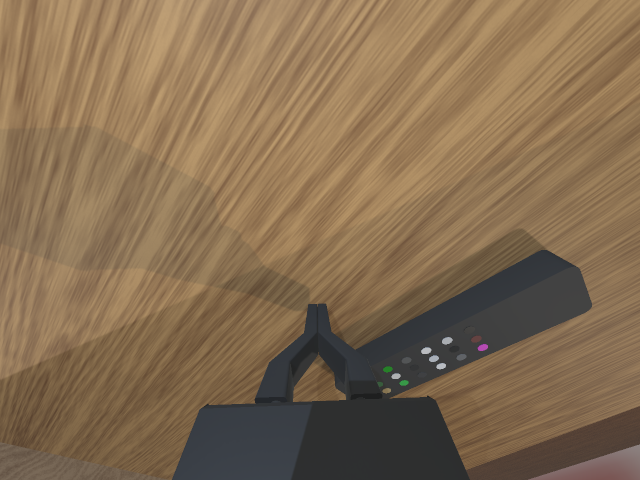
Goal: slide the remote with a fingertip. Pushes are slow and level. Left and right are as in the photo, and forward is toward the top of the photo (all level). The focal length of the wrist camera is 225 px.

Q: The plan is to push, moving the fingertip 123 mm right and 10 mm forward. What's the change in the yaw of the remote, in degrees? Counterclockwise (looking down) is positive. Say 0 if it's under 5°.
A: -15
